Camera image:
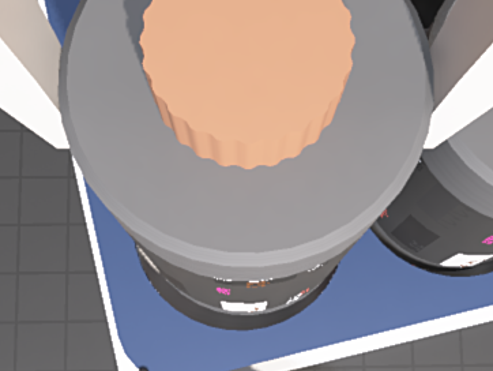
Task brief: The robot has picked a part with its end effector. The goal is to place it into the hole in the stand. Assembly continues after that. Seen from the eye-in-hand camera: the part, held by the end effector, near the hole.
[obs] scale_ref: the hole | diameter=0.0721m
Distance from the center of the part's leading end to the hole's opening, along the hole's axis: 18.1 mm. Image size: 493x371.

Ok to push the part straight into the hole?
Yes. It's lined up and straight, so guide it straight in.
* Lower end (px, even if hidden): (245, 212)
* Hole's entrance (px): (240, 223)
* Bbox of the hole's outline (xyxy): [133, 121, 345, 329]
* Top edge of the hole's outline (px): (240, 120)
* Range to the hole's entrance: 22.6 cm
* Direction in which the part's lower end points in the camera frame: [-0.02, 0.12, 0.99]
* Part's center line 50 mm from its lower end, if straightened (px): (246, 162)
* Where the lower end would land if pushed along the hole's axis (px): (245, 225)
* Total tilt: 0°
